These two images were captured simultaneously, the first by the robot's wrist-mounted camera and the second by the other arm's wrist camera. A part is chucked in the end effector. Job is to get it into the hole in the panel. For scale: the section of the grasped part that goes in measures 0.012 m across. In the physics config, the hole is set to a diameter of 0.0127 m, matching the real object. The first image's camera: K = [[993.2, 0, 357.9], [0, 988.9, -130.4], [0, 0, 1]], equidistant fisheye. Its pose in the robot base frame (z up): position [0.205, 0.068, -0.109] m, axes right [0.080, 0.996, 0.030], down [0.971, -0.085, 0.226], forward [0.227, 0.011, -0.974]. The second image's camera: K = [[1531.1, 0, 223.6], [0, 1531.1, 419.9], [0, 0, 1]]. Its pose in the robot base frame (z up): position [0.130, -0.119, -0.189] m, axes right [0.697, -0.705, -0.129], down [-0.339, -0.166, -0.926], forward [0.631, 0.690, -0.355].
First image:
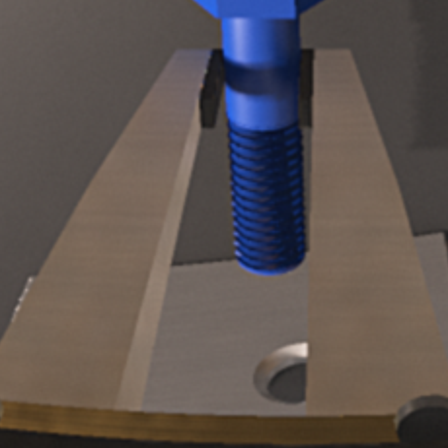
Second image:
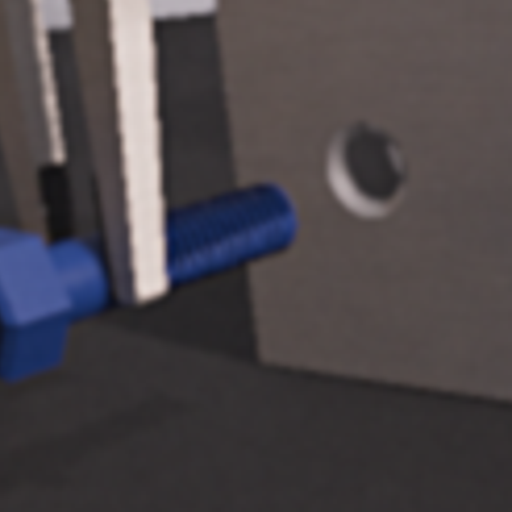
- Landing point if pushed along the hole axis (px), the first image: (298, 367)
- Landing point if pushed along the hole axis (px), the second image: (367, 177)
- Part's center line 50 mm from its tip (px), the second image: (14, 300)
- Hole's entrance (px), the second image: (366, 169)
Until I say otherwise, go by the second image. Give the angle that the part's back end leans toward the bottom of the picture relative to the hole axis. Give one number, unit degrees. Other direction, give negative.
-4
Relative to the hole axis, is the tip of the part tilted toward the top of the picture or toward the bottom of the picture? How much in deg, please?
Down, 4°
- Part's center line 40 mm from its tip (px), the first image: (261, 40)
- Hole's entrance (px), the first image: (298, 372)
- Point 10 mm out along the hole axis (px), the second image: (332, 183)
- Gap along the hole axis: 25.9 mm
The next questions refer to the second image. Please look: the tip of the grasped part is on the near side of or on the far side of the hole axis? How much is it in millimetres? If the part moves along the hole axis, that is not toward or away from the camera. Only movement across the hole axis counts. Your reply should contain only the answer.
Far side, 0.5 mm
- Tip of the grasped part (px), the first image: (271, 256)
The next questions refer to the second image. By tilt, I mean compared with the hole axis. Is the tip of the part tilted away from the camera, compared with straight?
No
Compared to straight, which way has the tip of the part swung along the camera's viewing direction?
Toward the camera
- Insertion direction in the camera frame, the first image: [0.15, 0.96, 0.23]
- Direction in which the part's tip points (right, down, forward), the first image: [0.00, 0.97, 0.24]
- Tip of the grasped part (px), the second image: (273, 216)
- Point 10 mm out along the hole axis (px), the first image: (288, 332)
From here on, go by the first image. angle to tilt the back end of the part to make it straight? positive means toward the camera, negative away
-2°
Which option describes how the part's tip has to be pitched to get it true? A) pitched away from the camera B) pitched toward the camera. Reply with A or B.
B
